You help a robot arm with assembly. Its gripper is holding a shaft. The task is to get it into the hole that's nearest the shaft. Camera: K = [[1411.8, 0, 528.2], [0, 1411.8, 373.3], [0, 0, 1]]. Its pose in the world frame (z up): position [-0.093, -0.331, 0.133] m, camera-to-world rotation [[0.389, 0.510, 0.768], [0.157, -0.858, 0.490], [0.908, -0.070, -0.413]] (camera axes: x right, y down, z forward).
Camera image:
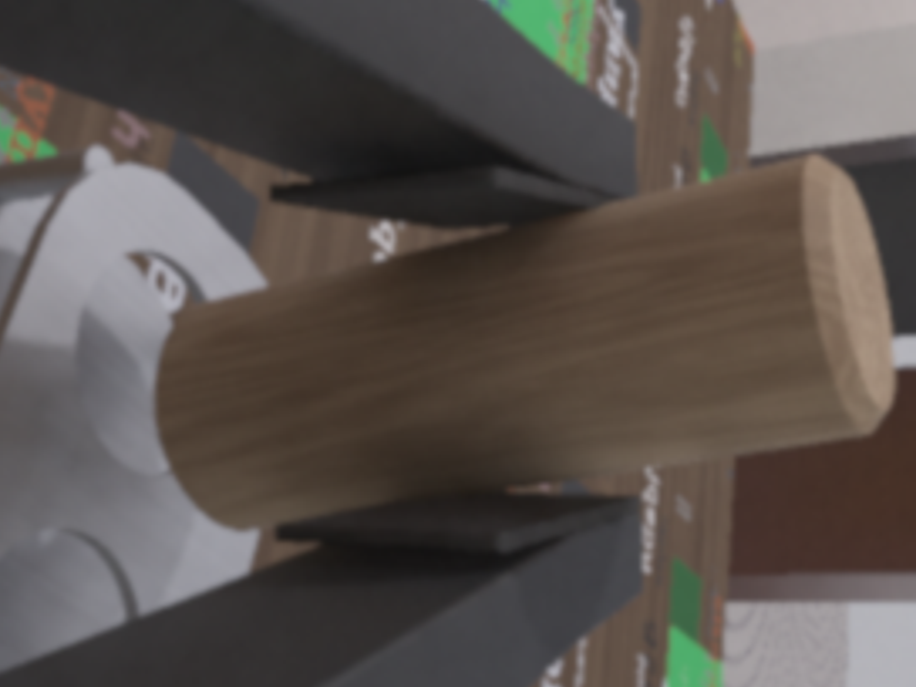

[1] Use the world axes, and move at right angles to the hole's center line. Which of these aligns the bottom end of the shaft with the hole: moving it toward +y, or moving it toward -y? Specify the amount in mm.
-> 7.1 mm +y
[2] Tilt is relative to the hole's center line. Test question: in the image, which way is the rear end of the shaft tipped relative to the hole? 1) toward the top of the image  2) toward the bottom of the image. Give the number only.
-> 1
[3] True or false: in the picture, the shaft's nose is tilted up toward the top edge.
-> False
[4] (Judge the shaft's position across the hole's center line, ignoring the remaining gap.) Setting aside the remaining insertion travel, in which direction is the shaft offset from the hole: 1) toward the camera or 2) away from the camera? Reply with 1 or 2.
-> 1
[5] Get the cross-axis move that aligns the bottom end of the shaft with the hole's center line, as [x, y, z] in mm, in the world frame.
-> [-2.1, 7.1, 0.0]
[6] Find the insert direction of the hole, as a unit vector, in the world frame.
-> [0.00, 0.00, -1.00]
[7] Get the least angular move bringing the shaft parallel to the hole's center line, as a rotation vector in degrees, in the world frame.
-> [5, 3, 0]
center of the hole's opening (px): [156, 363]
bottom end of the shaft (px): [218, 417]
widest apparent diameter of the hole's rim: 226 px
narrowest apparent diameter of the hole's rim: 147 px
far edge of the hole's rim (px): [224, 359]
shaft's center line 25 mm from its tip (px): [402, 381]
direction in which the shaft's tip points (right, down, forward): [-0.90, 0.17, 0.40]
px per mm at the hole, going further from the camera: 5.4
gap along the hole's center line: 10.2 mm
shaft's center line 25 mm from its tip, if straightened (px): [404, 405]
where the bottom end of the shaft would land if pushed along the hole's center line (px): [149, 422]
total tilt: 6°
